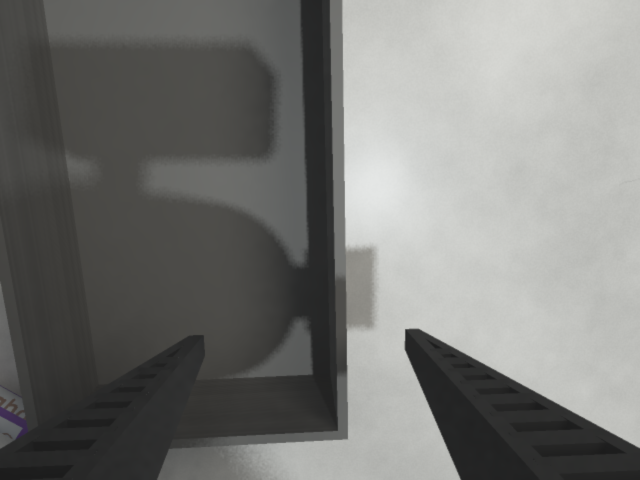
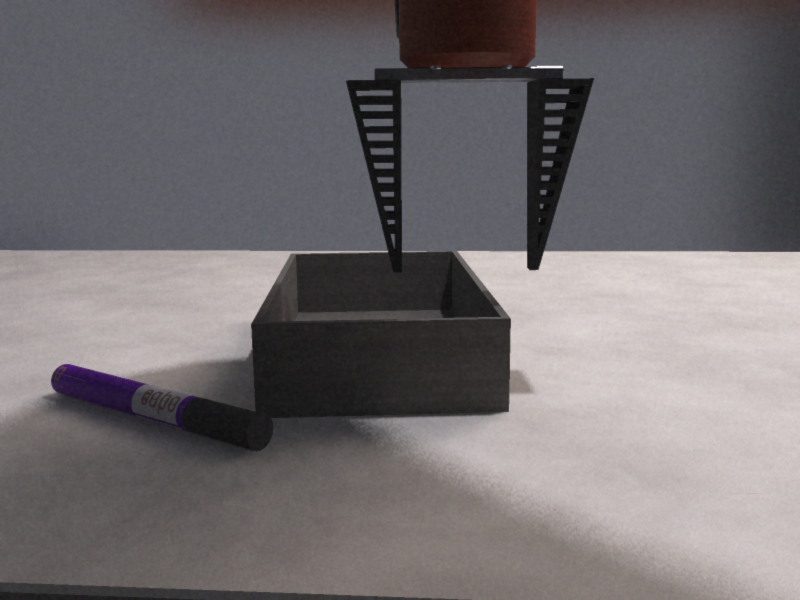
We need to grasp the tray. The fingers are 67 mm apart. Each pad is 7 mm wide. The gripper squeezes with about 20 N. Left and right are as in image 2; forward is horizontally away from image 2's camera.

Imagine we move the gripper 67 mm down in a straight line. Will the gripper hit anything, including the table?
Yes
